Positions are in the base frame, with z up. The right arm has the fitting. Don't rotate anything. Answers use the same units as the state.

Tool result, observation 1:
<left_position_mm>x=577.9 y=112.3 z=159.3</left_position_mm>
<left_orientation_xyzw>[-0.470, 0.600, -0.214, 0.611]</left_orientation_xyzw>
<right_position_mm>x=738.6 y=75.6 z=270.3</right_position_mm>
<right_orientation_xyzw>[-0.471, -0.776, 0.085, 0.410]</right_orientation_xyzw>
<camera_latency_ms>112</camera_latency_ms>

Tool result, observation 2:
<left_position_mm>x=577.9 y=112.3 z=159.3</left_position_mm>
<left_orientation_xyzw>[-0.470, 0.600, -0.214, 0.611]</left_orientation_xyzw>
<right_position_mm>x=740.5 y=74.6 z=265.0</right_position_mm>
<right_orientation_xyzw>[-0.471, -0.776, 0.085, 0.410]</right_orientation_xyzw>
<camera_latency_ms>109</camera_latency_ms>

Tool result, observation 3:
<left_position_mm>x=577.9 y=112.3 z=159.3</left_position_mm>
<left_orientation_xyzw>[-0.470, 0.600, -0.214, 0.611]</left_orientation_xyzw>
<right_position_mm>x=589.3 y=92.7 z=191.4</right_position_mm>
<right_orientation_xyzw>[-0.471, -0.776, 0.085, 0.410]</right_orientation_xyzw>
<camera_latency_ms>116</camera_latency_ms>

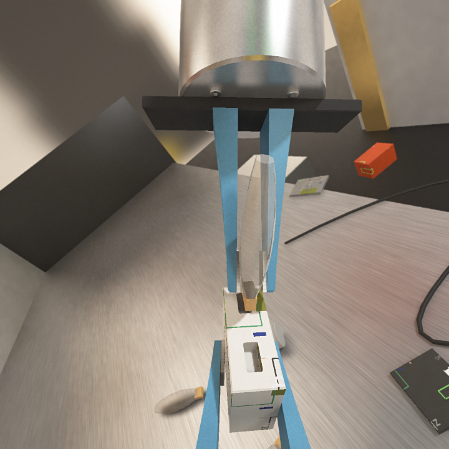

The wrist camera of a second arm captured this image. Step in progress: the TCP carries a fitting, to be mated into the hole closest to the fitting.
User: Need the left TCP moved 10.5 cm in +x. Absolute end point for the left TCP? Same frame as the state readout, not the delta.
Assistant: x=682.9 y=112.3 z=159.3
